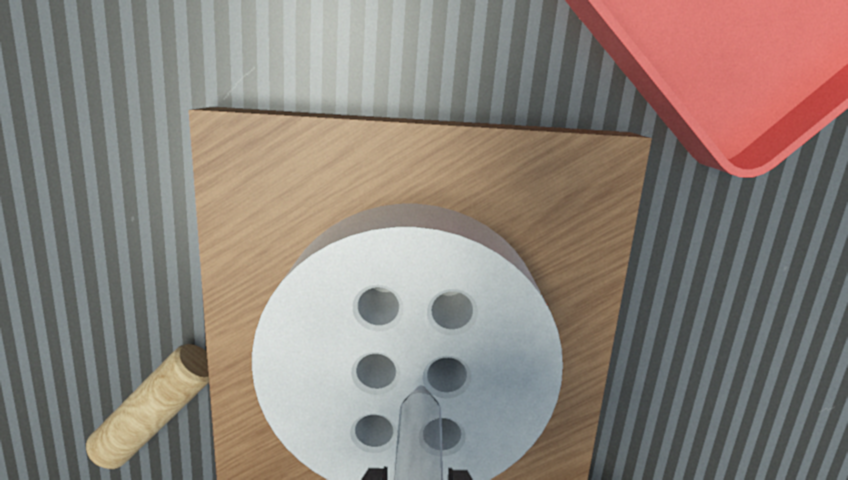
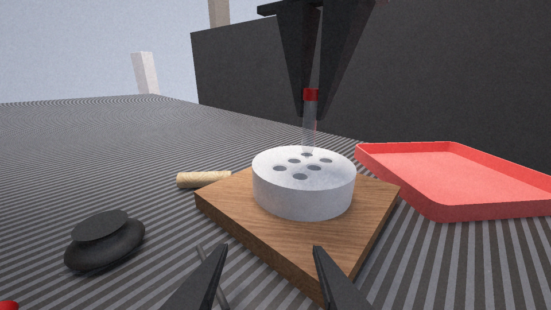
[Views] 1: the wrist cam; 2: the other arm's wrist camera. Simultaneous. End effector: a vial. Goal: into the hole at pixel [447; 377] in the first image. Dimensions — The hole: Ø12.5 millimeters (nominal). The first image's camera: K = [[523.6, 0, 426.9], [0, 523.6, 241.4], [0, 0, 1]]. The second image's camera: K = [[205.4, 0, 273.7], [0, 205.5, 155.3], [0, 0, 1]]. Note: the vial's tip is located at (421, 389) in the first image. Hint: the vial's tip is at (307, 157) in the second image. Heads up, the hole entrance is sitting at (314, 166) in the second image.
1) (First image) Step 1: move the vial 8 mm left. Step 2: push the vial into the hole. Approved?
No. That move goes the wrong way. Move the vial 8 mm right. Then push it straight in.
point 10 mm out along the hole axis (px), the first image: (448, 396)
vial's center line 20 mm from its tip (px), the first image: (419, 433)
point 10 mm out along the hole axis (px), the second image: (315, 156)
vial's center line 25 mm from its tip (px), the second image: (309, 131)
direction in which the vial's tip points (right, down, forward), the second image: [-0.01, 0.92, 0.39]
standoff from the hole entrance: 7 mm
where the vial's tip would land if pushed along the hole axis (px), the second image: (306, 164)
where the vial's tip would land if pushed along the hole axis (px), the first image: (421, 377)
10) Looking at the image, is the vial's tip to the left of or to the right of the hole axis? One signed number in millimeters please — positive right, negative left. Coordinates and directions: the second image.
-7
